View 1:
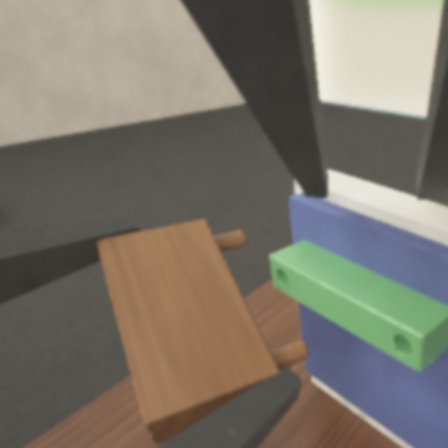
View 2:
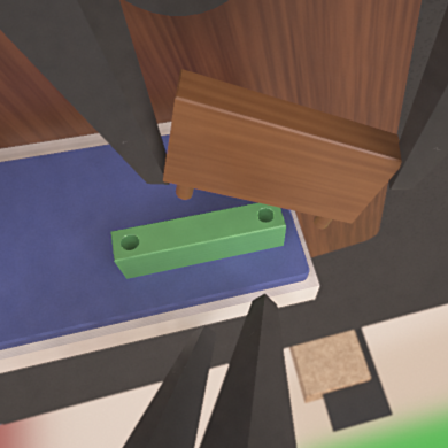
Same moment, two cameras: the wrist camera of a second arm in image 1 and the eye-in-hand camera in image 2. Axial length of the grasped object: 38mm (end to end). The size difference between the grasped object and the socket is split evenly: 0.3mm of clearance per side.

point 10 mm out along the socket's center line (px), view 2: (195, 211)
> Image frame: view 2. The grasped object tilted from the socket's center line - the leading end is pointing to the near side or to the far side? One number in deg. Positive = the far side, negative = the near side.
-2
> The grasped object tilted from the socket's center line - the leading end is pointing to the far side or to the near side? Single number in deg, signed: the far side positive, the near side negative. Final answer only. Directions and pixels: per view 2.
-2
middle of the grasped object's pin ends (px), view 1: (271, 288)
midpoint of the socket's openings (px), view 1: (335, 308)
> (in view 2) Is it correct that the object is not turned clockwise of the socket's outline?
No
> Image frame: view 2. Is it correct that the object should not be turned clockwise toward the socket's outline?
Yes
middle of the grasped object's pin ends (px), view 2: (254, 209)
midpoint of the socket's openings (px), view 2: (199, 228)
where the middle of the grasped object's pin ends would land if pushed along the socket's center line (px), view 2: (254, 221)
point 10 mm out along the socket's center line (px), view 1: (308, 324)
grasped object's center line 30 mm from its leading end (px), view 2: (287, 141)
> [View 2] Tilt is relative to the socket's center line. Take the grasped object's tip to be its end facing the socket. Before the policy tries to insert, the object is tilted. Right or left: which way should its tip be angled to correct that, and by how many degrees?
Right, 17 degrees
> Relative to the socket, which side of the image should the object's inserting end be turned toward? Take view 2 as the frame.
Right
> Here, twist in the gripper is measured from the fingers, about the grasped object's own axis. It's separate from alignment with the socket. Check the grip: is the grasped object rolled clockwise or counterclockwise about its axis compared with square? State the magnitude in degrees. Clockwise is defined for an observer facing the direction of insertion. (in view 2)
counterclockwise, 1°
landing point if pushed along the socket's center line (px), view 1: (291, 278)
